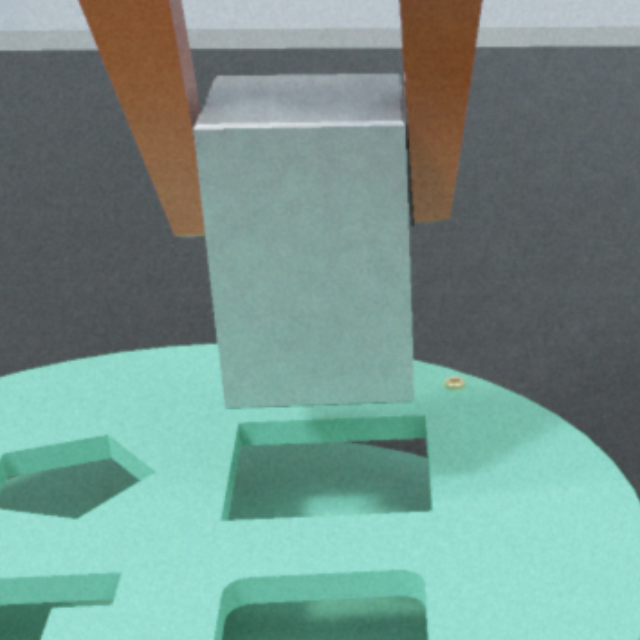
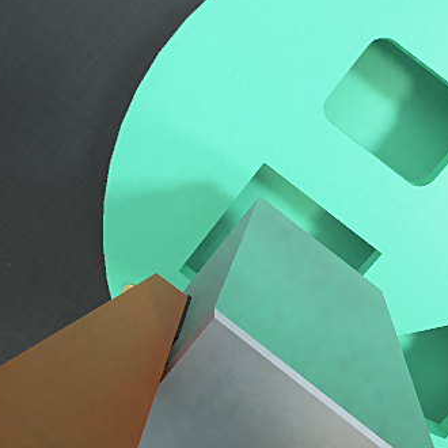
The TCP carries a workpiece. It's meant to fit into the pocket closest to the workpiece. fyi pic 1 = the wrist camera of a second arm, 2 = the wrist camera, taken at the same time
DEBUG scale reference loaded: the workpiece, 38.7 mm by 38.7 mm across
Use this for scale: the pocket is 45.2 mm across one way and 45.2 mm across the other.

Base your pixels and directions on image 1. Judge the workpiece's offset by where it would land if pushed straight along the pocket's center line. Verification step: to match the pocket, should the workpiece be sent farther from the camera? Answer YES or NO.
YES
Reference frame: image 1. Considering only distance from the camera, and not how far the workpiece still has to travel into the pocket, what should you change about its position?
Move it farther from the camera
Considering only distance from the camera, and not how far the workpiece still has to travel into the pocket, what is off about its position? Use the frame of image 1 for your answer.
It is too close to the camera
